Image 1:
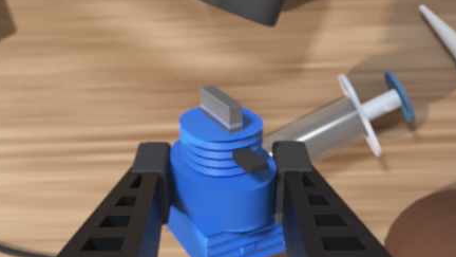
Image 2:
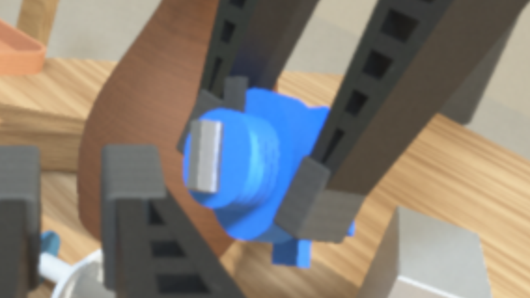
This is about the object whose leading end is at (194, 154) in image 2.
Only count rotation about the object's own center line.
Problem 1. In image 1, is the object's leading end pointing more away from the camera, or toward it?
toward

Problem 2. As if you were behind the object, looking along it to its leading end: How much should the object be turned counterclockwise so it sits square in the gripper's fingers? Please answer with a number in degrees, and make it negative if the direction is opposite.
+28

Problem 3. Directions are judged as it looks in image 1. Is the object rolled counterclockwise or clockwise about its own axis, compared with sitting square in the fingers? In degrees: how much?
28° counterclockwise
